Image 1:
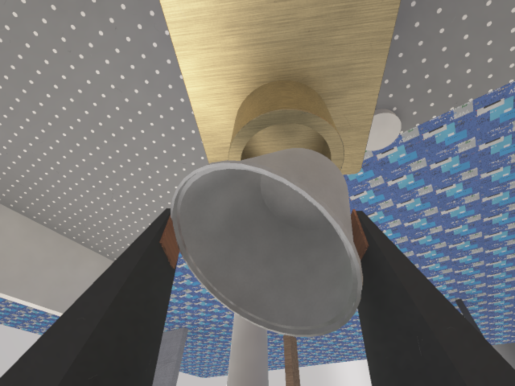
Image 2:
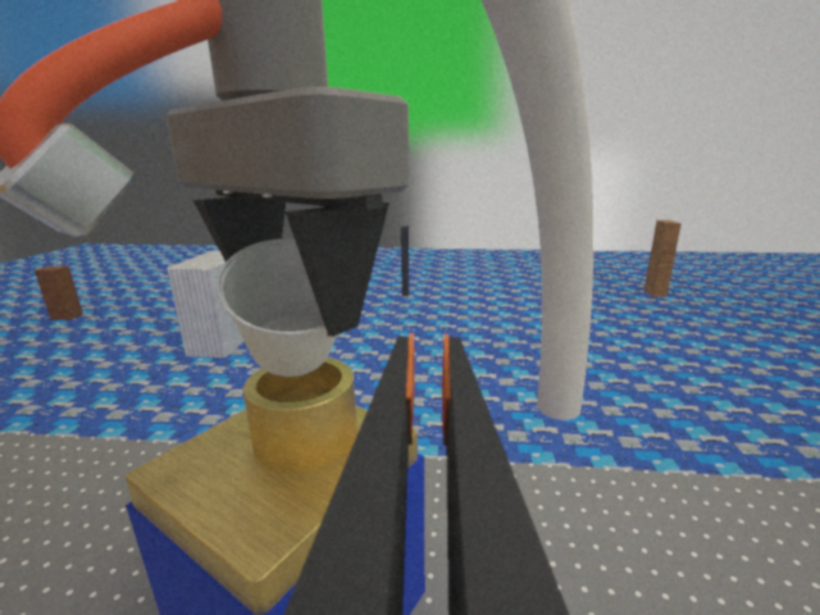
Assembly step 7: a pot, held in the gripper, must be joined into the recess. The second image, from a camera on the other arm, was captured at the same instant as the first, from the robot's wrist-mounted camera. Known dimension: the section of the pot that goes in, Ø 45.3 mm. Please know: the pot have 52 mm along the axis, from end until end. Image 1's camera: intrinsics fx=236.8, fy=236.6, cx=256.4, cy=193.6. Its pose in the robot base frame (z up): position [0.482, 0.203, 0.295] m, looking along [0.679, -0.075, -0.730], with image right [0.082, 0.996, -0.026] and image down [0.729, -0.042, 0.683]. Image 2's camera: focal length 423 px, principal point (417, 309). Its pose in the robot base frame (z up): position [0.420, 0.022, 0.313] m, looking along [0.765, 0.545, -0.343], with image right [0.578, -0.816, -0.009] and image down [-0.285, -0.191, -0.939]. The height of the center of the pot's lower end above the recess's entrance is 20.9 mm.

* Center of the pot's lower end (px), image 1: (300, 192)
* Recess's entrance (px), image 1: (285, 164)
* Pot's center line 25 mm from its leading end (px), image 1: (280, 218)
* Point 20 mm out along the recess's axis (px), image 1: (287, 188)
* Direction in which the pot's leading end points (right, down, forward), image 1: [0.46, -0.44, 0.77]
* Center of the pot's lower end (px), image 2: (291, 344)
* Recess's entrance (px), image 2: (299, 379)
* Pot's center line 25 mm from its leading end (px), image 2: (291, 316)
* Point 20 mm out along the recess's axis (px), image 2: (296, 349)
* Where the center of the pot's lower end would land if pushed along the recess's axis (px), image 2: (295, 375)
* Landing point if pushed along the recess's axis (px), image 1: (296, 167)

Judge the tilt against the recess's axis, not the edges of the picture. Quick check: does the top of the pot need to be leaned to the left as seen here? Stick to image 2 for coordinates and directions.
Yes.

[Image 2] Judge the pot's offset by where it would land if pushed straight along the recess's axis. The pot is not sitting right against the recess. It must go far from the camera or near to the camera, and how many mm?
Near to the camera, by 6.1 mm.

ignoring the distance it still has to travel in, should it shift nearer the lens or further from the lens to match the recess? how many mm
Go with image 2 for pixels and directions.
nearer the lens, 6.1 mm

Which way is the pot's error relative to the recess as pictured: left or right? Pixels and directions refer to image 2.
Left

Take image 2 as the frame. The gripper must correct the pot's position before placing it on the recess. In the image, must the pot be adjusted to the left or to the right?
To the right

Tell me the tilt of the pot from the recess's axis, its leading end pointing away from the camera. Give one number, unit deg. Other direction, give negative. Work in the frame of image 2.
29

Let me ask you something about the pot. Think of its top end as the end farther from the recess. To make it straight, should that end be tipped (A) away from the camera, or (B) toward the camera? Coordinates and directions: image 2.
A

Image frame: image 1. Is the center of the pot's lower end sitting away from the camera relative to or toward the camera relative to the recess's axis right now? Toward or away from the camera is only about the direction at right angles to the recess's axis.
Away

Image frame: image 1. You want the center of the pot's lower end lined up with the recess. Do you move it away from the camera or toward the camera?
Toward
